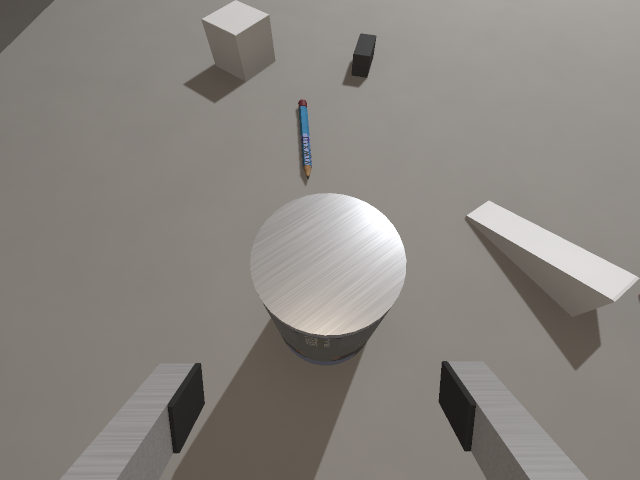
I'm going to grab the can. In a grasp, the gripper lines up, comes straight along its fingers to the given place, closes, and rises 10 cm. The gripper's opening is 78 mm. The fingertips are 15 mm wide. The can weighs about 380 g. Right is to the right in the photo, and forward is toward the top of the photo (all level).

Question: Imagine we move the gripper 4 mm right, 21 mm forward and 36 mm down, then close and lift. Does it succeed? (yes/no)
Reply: no
